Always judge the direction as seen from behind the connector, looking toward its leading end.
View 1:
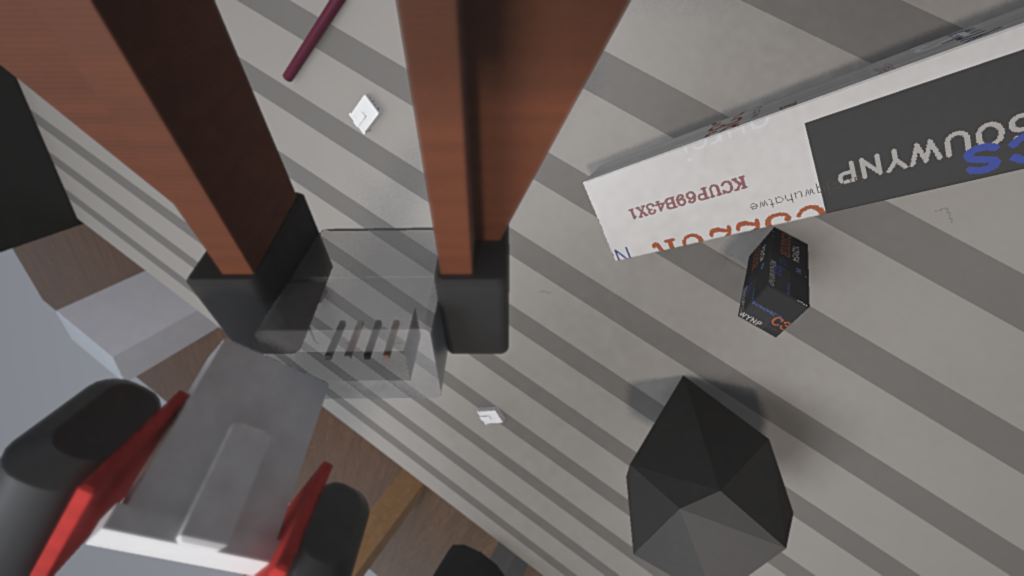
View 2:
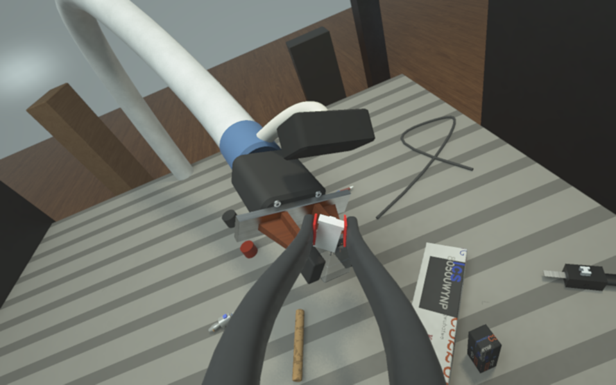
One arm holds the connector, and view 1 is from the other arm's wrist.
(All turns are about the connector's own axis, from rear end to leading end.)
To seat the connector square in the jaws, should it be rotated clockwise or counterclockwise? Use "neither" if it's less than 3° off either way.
counterclockwise
